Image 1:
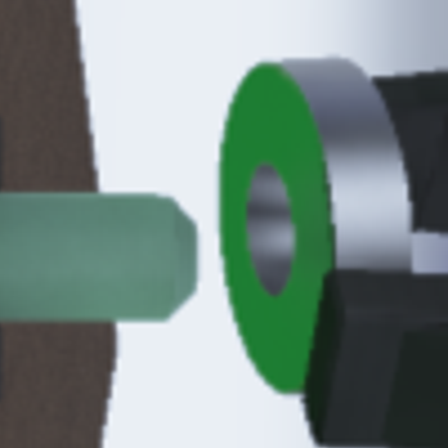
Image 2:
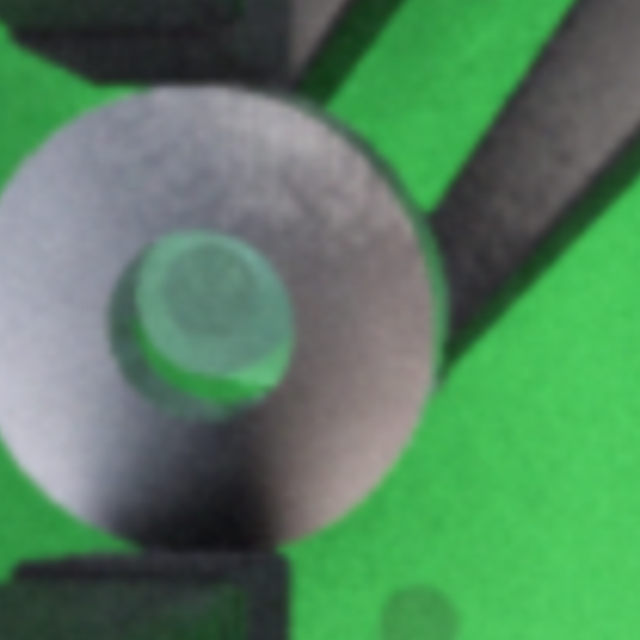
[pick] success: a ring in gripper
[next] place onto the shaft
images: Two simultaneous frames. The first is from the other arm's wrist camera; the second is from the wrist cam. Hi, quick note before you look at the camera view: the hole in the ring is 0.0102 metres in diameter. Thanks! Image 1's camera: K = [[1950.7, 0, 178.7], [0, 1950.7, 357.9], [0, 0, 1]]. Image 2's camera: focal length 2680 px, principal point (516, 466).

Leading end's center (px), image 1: (269, 230)
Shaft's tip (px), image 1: (194, 257)
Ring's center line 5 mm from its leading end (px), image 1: (330, 225)
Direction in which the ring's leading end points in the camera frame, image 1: [-0.95, 0.09, -0.29]
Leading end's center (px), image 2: (221, 310)
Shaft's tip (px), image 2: (210, 291)
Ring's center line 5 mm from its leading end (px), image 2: (203, 323)
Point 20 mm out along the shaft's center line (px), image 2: (139, 267)
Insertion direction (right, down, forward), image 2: [0.07, 0.00, 1.00]
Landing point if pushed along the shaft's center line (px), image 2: (238, 315)
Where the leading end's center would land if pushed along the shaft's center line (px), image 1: (194, 229)

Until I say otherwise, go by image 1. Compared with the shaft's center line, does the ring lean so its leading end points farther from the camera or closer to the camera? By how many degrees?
Closer, 10 deg

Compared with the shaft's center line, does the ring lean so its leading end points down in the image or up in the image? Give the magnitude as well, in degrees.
Down, 5 deg

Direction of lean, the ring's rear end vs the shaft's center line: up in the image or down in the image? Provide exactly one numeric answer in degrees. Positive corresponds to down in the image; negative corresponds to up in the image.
-5

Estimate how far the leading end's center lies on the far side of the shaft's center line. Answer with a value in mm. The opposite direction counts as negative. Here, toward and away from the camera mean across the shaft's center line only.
0.4

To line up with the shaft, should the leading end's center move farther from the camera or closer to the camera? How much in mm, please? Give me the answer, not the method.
Closer, 0.4 mm
